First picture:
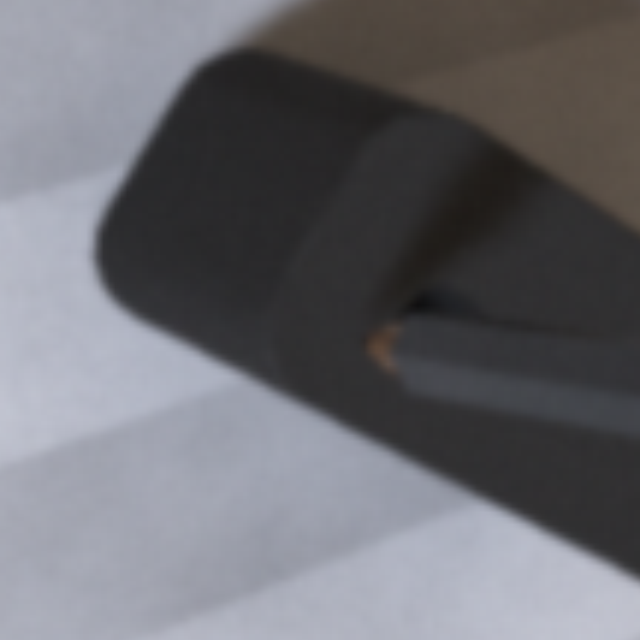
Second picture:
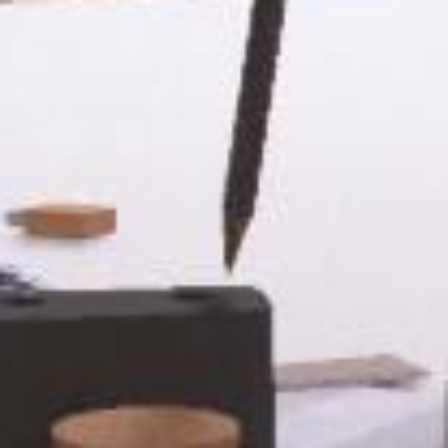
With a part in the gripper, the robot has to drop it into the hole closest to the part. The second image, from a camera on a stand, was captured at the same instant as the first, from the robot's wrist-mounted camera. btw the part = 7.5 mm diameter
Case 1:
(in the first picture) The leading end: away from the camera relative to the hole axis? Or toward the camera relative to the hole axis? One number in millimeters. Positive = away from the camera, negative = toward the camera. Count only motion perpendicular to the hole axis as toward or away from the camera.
-8.0

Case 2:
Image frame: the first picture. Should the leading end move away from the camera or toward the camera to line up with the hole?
Away

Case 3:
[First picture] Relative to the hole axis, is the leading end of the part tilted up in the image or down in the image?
Down

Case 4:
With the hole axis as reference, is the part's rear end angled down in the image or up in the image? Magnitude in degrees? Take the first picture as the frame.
Up, 7°

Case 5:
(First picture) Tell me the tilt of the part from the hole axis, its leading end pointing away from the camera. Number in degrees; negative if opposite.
8

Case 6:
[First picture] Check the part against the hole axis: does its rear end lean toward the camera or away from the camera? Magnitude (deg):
Toward, 8°

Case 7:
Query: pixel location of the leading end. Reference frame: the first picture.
(364, 342)

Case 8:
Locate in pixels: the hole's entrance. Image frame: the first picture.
(440, 336)

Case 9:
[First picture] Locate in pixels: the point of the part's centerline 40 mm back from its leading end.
(581, 377)

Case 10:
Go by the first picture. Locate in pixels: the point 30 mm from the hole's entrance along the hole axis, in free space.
(621, 418)

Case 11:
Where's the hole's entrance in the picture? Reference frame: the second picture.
(191, 296)

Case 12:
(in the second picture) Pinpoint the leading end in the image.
(227, 276)

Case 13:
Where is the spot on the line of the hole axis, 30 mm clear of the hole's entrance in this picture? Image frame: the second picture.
(189, 149)

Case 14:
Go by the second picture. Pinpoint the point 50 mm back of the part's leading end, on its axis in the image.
(263, 38)

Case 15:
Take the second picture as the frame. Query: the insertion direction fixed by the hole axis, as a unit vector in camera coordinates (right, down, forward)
[0.01, 1.00, 0.07]

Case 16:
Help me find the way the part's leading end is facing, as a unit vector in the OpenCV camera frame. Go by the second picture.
[-0.15, 0.98, 0.15]

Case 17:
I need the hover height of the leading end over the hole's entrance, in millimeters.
3.1 mm

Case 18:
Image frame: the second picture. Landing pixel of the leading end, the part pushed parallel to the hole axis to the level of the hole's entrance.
(227, 291)

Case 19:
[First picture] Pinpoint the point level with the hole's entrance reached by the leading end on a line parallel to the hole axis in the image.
(347, 334)

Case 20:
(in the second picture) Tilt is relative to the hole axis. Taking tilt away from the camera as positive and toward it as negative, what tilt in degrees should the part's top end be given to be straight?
+5°

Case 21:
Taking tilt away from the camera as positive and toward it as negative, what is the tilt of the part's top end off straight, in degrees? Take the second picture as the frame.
-5°

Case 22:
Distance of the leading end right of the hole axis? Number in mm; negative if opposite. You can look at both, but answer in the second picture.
7.3
